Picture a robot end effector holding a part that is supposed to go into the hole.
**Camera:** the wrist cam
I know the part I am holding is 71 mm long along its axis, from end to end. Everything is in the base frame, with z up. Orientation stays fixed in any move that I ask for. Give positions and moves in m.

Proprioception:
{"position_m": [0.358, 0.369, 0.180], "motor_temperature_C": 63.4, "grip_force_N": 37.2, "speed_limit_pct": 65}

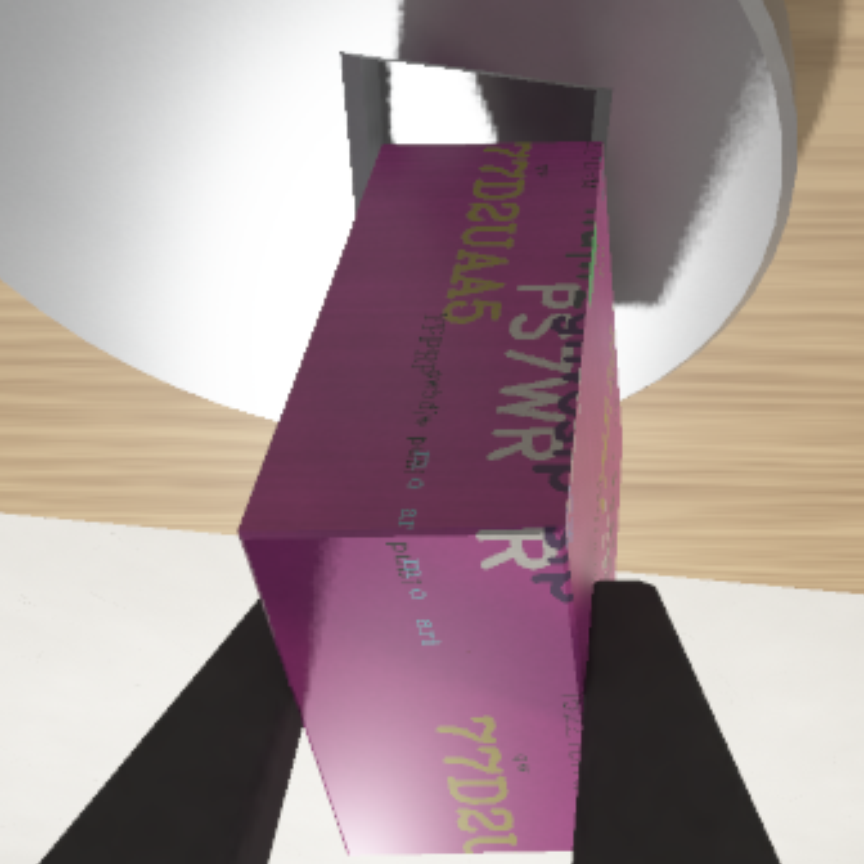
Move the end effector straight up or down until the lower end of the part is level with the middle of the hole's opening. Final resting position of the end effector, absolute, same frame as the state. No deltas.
[0.358, 0.369, 0.172]

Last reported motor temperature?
63.4 C

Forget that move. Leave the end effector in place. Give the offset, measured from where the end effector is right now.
[0.000, 0.000, 0.000]
